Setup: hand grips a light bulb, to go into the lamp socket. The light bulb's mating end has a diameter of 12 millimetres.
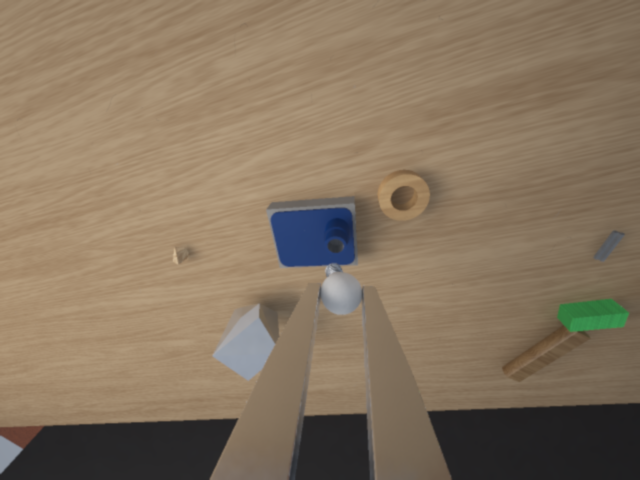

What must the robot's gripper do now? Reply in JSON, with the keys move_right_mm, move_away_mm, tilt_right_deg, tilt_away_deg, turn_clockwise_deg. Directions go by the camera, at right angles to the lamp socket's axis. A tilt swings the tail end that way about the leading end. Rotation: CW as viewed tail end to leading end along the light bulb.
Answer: {"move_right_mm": -0.1, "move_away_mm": 0.0, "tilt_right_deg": -13, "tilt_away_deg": 6, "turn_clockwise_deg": 0}
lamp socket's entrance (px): (335, 246)
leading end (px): (333, 270)
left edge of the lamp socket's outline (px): (327, 245)
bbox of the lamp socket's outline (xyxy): [327, 239, 343, 253]
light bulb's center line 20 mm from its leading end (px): (338, 286)
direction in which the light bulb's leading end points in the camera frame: [-0.13, -0.42, 0.90]
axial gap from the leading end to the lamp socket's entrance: 0.0327 m
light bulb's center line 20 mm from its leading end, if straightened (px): (331, 288)
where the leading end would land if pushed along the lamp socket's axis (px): (335, 246)
